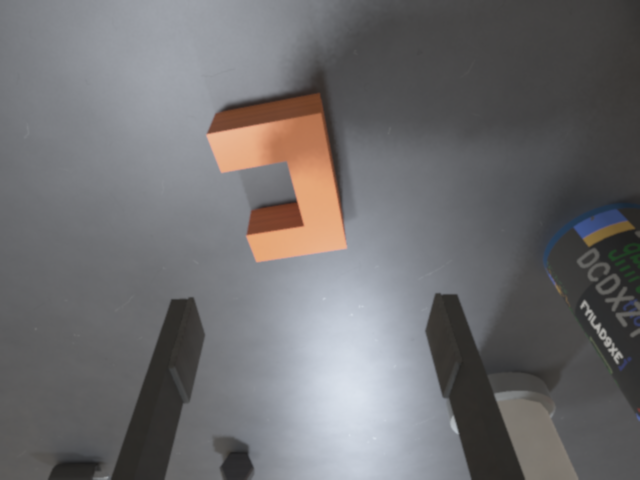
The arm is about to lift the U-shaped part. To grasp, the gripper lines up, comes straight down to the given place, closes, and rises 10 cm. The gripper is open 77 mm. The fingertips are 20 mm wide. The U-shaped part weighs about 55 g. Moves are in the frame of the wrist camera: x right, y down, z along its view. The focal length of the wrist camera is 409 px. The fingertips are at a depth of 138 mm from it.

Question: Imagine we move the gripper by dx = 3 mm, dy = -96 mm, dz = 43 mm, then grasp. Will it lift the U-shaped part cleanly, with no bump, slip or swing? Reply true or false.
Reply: false

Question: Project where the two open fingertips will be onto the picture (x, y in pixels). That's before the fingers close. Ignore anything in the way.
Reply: (236, 79) and (410, 77)

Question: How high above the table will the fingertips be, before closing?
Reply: 4 mm

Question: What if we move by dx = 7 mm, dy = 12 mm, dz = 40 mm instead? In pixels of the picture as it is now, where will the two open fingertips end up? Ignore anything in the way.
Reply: (243, 326) and (420, 323)

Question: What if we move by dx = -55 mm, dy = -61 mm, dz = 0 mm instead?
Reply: (34, 133) and (265, 131)

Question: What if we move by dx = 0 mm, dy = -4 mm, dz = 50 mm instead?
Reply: (232, 287) and (400, 284)

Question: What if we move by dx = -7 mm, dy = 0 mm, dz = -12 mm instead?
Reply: (165, 323) and (417, 319)

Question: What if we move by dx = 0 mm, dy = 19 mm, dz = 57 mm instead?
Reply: (235, 333) and (397, 330)

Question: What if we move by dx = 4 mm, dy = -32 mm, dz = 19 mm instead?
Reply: (225, 221) and (427, 218)

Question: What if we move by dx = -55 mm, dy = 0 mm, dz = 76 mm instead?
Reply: (136, 289) and (285, 286)

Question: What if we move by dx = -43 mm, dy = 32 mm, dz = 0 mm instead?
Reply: (70, 411) and (301, 406)
